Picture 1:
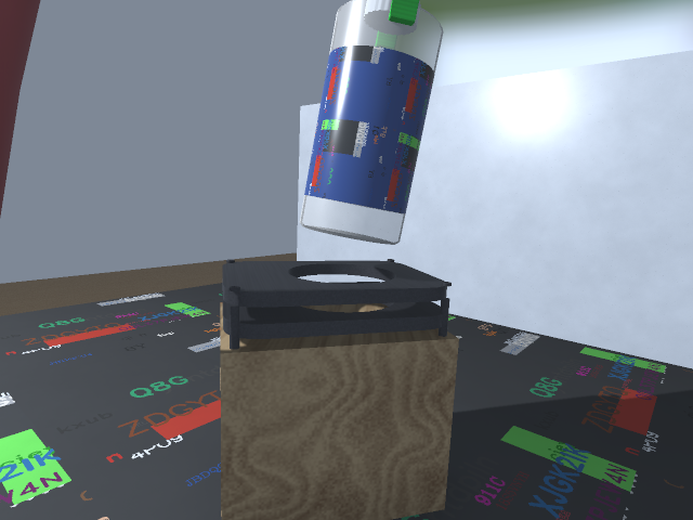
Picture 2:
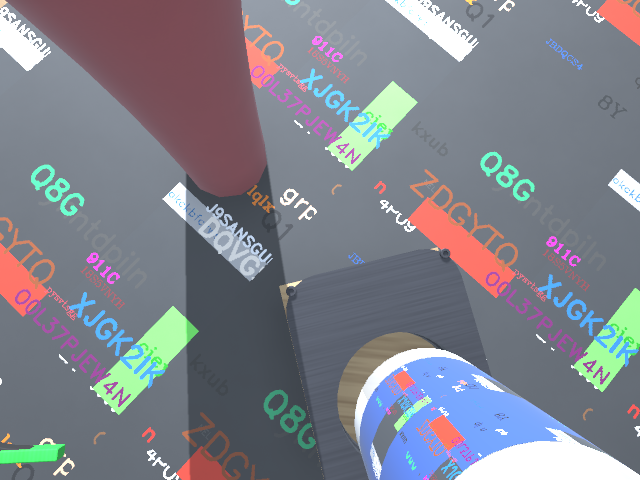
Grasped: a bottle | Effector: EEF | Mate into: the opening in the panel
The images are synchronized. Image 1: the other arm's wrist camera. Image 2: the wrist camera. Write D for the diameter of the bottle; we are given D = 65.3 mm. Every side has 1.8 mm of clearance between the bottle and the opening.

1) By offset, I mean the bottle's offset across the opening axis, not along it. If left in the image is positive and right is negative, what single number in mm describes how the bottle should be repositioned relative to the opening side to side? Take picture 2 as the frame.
+4 mm
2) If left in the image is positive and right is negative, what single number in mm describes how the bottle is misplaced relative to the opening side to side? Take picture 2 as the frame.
-4 mm
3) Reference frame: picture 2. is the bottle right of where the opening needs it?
yes
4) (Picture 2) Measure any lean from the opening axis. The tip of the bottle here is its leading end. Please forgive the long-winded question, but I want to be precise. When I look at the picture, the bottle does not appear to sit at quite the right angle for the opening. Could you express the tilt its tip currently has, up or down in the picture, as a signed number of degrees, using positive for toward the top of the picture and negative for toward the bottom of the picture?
+9°
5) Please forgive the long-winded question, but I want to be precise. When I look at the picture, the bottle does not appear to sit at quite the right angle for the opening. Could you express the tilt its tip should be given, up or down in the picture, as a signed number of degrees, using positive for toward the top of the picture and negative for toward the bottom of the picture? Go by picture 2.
-9°
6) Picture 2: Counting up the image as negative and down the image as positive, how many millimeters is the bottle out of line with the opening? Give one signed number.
+4 mm
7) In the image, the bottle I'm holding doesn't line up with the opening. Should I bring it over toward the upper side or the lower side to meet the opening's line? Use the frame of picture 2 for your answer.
upper
